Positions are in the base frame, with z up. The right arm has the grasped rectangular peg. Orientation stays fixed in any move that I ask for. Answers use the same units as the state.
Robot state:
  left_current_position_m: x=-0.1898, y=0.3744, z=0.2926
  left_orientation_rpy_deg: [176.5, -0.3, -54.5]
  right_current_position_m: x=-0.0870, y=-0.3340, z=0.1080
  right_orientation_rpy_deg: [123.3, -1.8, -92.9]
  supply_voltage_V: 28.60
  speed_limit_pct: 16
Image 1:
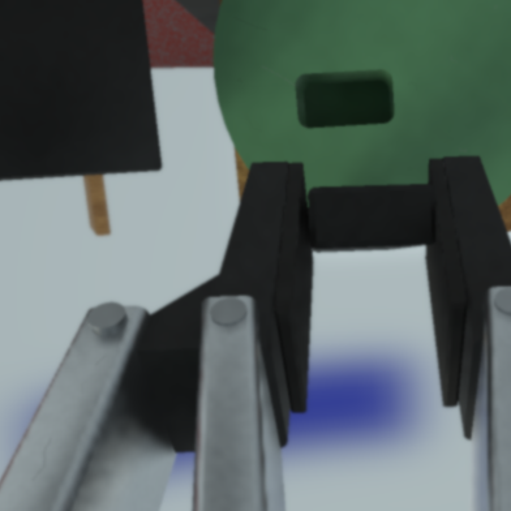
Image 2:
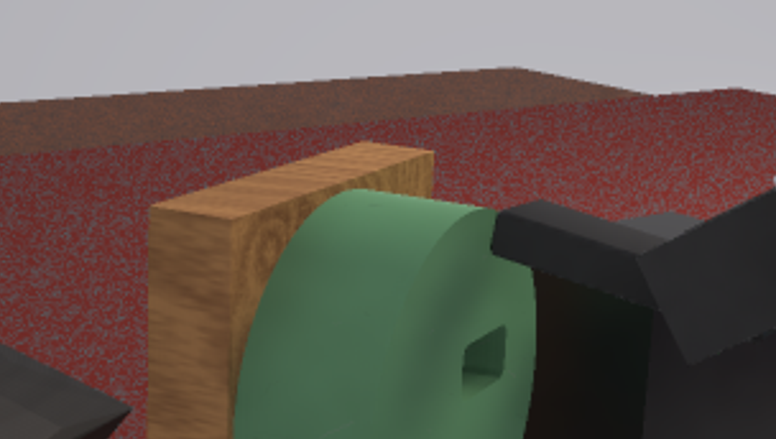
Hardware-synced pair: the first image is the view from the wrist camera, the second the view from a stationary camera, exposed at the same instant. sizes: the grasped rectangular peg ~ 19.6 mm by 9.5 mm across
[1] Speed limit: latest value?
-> 16%
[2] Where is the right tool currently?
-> x=-0.0870, y=-0.3340, z=0.1080
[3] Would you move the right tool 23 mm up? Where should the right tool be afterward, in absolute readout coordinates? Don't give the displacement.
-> x=-0.0870, y=-0.3340, z=0.1310
